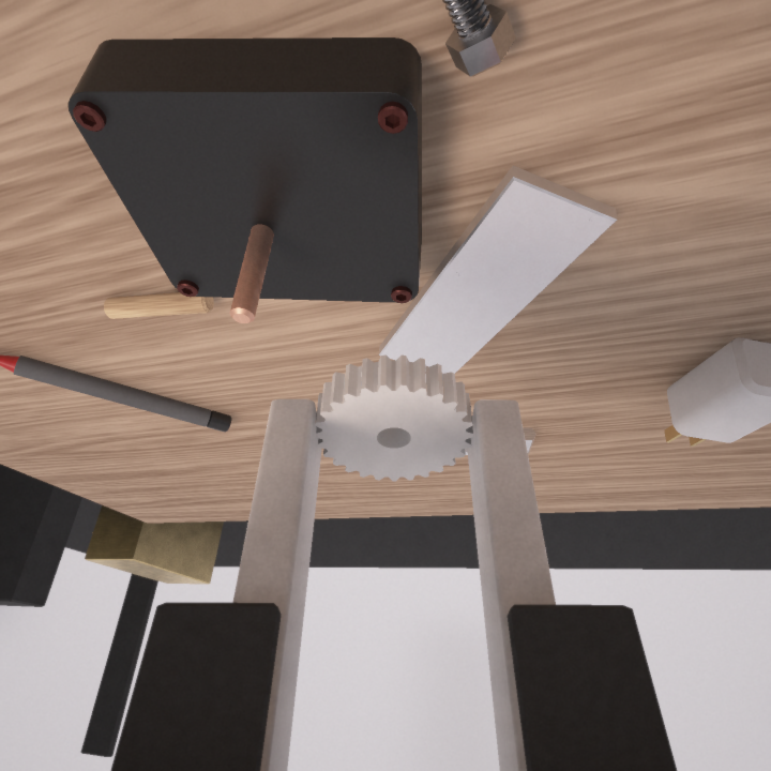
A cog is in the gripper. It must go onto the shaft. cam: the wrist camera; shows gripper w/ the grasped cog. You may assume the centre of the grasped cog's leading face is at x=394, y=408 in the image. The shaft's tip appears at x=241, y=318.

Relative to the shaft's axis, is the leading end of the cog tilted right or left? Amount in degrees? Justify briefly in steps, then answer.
Leading end at x=394, y=408
10 mm back along its center line: x=393, y=442
If it were straight, that would be at x=391, y=447
The difference has a component of 0.9 px right
At about 4.26 px/mm, that's 0.9 / 4.26 = 0.2 mm
Its back end leans asin(0.2 / 10) = 1° that way, so its leading end points left
Answer: Left, 1 degree

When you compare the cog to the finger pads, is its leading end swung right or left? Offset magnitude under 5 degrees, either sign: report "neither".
neither

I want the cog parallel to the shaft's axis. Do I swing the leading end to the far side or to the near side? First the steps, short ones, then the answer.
If it were straight, the cog would be seen about 63° from end-on
It's seen about 50° from end-on
Its back end leans 63 - 50 = 13° to the near side, so its leading end points to the far side
Answer: Near side
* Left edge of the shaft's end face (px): x=232, y=317
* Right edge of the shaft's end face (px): x=250, y=320
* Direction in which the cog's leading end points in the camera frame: [0.01, -0.75, 0.66]
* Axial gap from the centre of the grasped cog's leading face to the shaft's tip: 22.9 mm
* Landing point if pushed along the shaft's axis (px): x=400, y=330
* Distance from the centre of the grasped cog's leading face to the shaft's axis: 41.8 mm
